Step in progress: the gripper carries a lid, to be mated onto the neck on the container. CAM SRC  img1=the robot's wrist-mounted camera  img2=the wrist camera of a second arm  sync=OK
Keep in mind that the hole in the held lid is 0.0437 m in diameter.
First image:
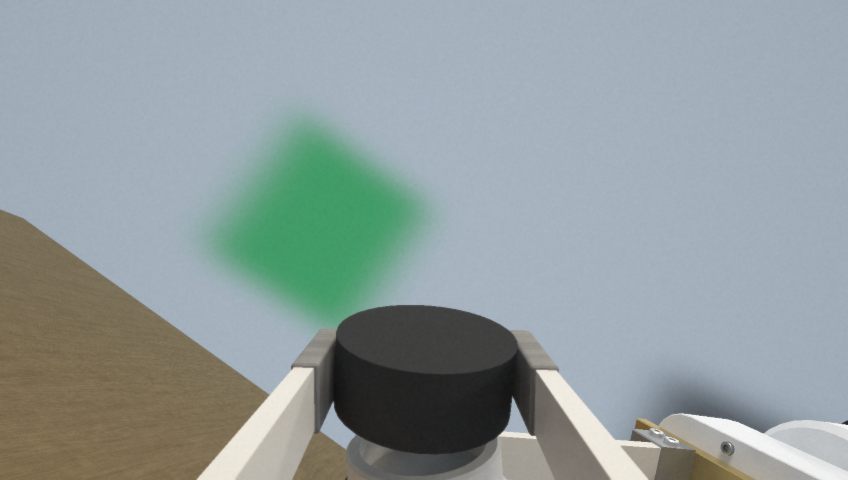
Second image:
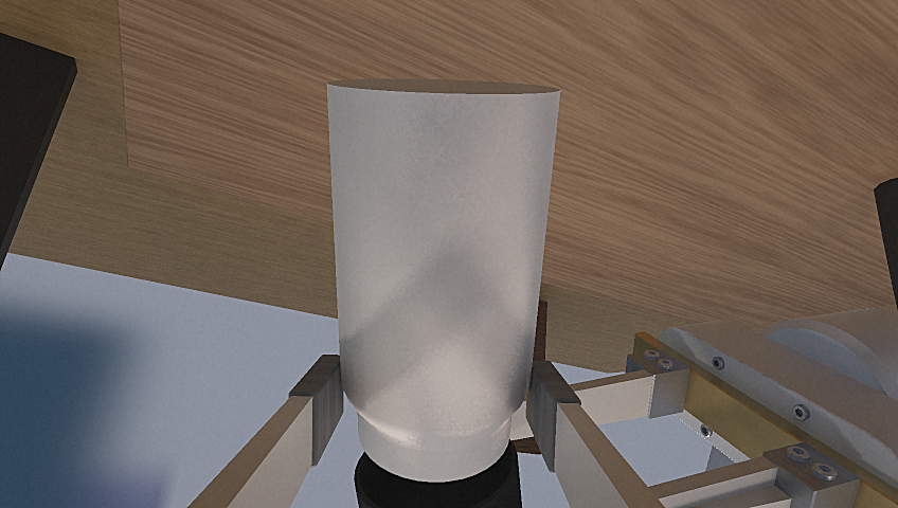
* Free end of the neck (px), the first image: [422, 441]
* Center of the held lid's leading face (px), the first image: [421, 402]
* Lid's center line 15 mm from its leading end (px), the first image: [425, 349]
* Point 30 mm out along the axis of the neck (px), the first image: [415, 333]
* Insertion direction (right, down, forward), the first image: [0.07, 0.99, 0.09]
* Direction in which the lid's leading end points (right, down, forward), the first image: [-0.07, 0.98, 0.20]
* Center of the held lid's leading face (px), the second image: [435, 461]
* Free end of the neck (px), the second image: [434, 428]
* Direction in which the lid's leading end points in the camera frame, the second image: [-0.11, -0.96, -0.27]
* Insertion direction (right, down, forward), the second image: [0.03, -0.93, -0.36]
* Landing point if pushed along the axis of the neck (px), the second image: [436, 429]
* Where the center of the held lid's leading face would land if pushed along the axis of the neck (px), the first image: [424, 442]
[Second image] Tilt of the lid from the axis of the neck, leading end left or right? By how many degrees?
Left, 8 degrees
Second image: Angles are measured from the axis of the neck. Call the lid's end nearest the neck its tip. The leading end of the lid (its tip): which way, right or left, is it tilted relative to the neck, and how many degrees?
Left, 8°
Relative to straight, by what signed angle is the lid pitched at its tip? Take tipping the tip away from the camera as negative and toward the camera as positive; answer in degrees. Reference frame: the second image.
-6°
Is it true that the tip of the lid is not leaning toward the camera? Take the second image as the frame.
Yes
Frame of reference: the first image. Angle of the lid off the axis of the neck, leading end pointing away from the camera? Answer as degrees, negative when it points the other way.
6
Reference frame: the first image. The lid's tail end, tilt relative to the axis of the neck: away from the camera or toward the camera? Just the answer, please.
Toward
